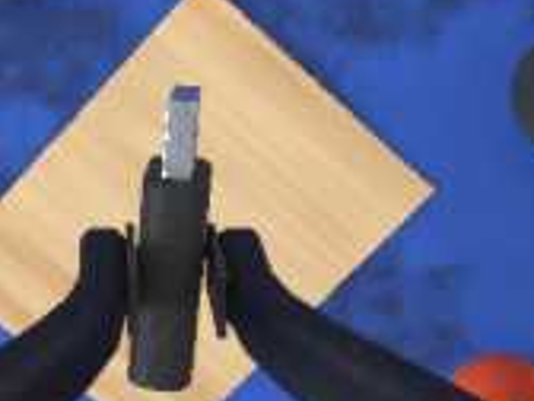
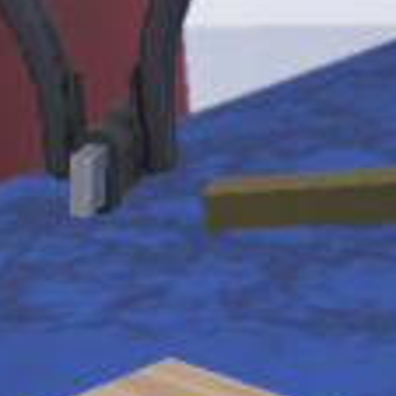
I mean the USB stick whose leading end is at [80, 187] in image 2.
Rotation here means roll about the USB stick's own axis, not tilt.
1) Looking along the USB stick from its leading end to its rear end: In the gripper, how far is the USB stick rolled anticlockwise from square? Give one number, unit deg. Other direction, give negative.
-8
